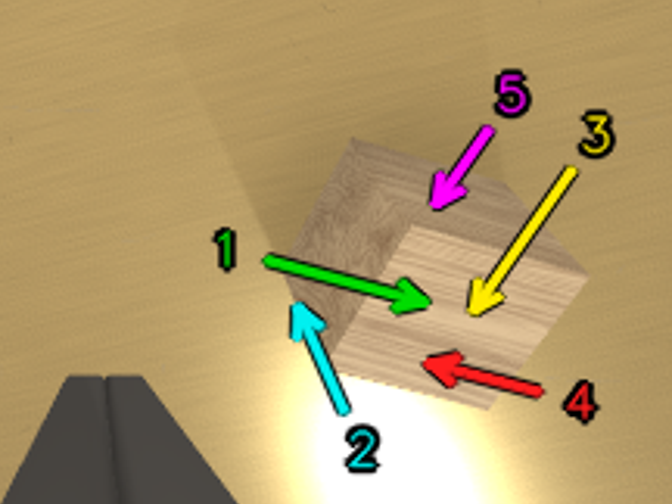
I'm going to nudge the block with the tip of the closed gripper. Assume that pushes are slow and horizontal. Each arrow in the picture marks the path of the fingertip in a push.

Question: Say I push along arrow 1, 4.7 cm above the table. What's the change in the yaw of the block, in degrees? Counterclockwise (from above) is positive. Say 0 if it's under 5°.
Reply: 0
